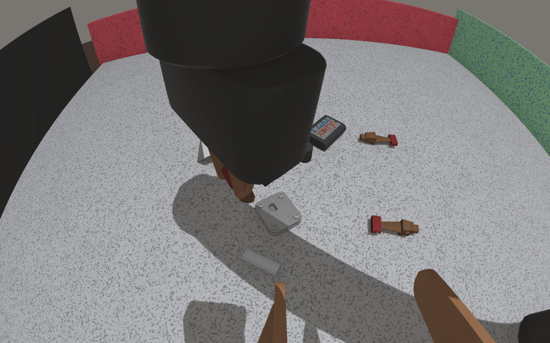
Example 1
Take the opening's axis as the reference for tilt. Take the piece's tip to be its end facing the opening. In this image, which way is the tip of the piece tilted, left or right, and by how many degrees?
Right, 13 degrees

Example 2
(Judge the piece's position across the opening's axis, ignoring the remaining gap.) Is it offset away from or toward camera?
Toward

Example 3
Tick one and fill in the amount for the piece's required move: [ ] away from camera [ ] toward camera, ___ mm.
Away from camera, 6 mm

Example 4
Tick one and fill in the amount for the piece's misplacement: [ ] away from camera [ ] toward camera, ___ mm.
Toward camera, 6 mm

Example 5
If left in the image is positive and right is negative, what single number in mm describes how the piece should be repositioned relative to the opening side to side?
-21 mm

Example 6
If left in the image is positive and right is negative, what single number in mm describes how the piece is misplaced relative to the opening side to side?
+21 mm

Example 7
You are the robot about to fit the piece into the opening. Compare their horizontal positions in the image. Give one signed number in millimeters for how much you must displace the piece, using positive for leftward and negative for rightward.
-21 mm

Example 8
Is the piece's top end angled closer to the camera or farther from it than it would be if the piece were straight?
It's angled closer to the camera.

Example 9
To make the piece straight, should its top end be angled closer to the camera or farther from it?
It should be angled farther from the camera.

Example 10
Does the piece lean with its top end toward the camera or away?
toward
